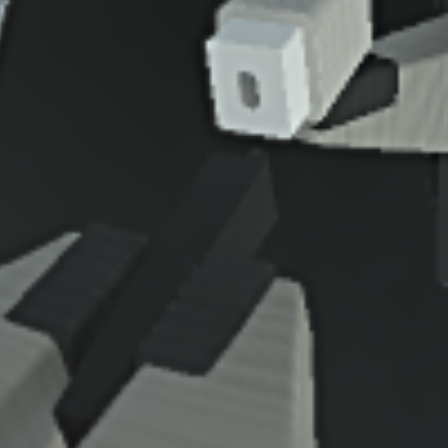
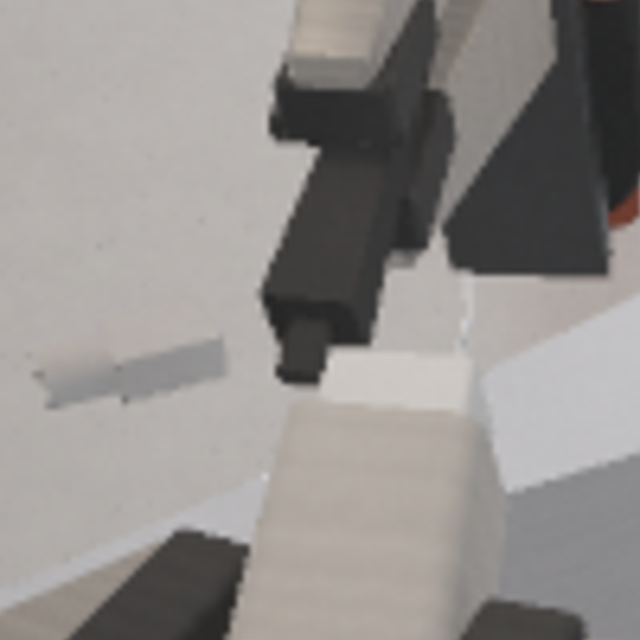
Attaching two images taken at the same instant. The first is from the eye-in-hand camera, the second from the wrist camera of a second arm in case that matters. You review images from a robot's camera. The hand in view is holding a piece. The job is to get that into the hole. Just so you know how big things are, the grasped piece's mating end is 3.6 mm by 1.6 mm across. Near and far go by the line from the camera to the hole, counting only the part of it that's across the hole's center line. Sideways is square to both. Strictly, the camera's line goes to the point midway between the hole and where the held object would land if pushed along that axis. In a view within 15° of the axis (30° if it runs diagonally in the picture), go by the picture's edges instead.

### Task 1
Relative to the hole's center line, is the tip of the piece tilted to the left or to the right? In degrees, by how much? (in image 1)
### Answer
2° left
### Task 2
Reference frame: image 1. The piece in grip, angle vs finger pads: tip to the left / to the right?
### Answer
left
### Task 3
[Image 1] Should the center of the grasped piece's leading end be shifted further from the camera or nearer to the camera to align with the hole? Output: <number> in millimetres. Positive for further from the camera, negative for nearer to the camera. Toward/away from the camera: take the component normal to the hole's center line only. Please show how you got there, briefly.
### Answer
Image 1: tip at (260, 161), hole at (248, 90)
Image 2: tip at (298, 379), hole at (413, 392)
Let g be the gap along the axis, d the offset away from image 1's camera, and s the offset to the right in image 1
s ≈ 5.1 mm
In image 1 it looks 4.9 mm out along the axis: 0.6 g + 0.8 d - 0.03 s = 4.9
In image 2 it looks -1.4 mm out along the axis: 0.78 g - 0.53 d + 0.34 s = -1.4
Solving: g = 0.2 mm, d = 6.2 mm
So: -6.2
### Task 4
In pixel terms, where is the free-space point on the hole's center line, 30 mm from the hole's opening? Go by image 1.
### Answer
(100, 263)
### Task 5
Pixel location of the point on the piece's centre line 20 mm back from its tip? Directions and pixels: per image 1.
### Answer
(187, 275)
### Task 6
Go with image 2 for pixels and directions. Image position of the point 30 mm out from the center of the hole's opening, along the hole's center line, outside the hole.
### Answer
(480, 115)
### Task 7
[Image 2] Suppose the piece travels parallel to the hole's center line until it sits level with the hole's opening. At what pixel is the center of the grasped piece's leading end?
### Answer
(298, 381)
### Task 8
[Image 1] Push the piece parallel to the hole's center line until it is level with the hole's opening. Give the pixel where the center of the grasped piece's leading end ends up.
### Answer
(260, 160)
